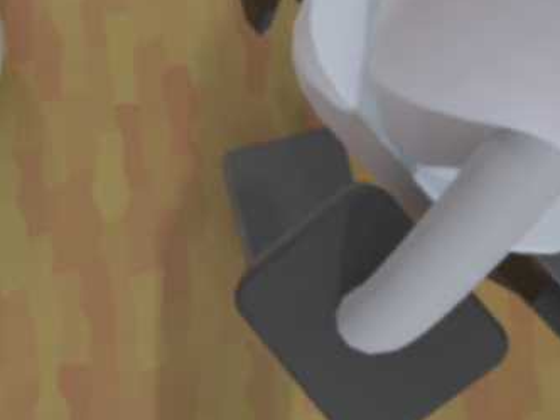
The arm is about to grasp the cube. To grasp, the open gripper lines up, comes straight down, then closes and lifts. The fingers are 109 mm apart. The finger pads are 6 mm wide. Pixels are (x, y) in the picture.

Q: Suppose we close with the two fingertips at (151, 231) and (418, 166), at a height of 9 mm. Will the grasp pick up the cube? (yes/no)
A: yes
